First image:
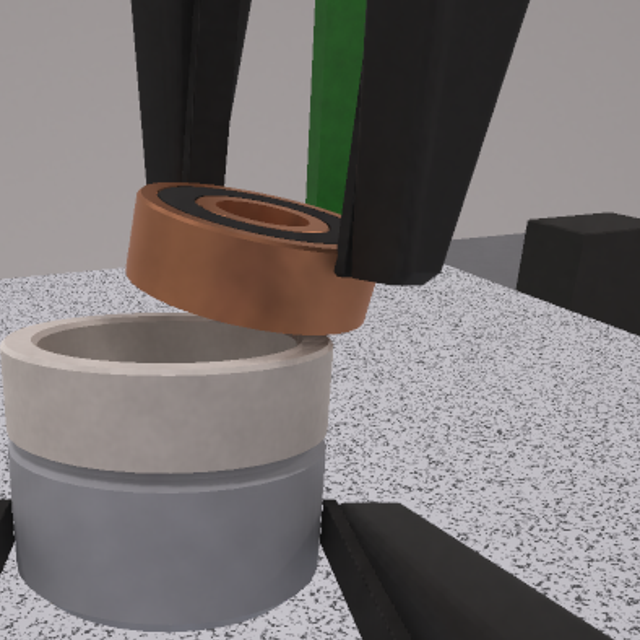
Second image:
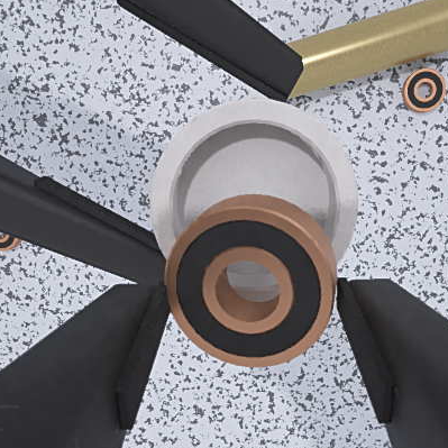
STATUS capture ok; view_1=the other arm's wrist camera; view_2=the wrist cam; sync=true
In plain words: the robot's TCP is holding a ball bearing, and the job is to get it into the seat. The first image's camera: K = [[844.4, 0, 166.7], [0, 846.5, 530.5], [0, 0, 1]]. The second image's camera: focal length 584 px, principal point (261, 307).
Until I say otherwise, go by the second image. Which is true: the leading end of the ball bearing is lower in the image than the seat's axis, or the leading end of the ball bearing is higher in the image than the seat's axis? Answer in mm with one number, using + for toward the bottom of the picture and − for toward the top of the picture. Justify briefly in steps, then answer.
Leading end at (256, 273), seat at (255, 209)
Gap along the axis ≈ 3.5 mm
Pushed straight in, it lands at (255, 267)
Its miss has a component of 58.2 px toward the bottom of the picture
Scale that way ≈ 6.54 px/mm
Offset = 58.2 / 6.54 = 8.9 mm
=> 8.9
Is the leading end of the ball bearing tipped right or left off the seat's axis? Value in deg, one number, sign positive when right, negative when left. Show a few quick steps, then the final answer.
Leading end at (256, 273)
10 mm back along its center line: (243, 299)
If it were straight, that would be at (259, 294)
The difference has a component of 16.4 px left
At about 7.61 px/mm, that's 16.4 / 7.61 = 2.2 mm
Its rear end leans asin(2.2 / 10) = 13° that way, so its leading end points right
=> 13
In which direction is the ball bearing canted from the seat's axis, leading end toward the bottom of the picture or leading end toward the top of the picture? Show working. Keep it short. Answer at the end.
Leading end at (256, 273)
10 mm back along its center line: (243, 299)
If it were straight, that would be at (259, 294)
The difference has a component of 5.7 px toward the bottom of the picture
At about 7.25 px/mm, that's 5.7 / 7.25 = 0.8 mm
Its rear end leans asin(0.8 / 10) = 5° that way, so its leading end points toward the top of the picture
=> up
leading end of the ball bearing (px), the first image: (245, 291)
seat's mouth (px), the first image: (166, 336)
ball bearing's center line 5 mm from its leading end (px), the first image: (256, 238)
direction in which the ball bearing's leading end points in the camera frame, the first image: [-0.17, 0.84, 0.51]
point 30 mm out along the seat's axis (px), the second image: (266, 258)
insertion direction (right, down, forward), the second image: [-0.05, -0.32, 0.95]
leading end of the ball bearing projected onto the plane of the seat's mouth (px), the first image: (244, 327)
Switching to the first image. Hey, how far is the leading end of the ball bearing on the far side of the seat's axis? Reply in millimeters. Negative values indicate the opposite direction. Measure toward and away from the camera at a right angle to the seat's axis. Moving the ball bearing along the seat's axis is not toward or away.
4.8
